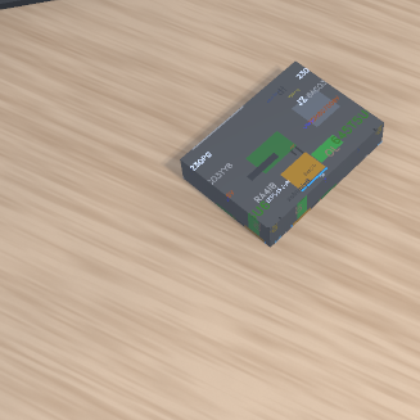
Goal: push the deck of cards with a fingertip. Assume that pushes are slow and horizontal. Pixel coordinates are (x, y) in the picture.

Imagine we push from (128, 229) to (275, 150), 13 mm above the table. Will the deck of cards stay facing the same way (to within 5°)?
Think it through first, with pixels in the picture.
In the picture, it goes mostly right.
The center of mass is at (283, 150).
The push's line passes through the center of mass.
Pushing right, through the center of mass, slides it with almost no turn.
Answer: Yes
